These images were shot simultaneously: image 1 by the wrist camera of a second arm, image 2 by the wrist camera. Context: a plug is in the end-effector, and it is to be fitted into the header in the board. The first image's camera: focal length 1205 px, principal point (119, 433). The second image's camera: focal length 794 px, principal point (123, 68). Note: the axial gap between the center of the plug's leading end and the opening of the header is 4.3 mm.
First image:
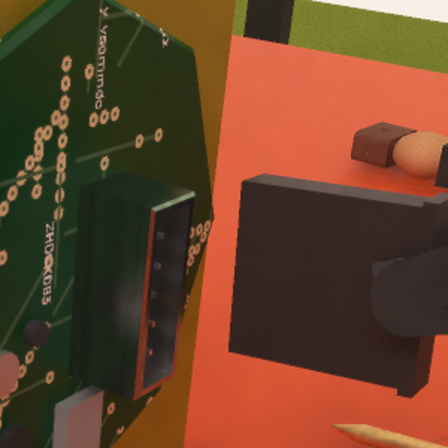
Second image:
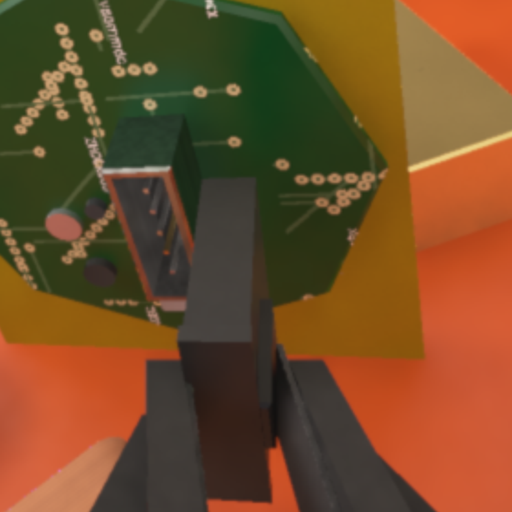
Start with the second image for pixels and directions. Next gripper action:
Tilt the plug's rear end 3° left and 6° away from the camera, pivoting on its leading end. Turn it 4° counterclockwise, as seen from its rear end. Move the plug 11.1 mm left and 7.0 mm away from the camera. Then guide it straight in.
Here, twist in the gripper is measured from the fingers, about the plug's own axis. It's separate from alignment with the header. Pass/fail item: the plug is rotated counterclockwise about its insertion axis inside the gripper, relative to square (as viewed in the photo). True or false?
True
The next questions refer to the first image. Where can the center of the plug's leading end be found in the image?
(244, 263)
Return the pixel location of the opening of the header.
(165, 299)
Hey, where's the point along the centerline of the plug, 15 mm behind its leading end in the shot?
(346, 282)
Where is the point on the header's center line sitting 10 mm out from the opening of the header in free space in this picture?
(229, 321)
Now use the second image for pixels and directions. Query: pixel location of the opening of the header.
(157, 240)
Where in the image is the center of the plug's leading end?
(238, 248)
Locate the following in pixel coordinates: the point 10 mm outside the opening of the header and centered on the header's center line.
(143, 296)
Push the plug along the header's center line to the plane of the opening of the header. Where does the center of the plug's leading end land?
(241, 225)
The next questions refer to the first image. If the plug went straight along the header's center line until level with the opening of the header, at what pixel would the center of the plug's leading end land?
(218, 255)
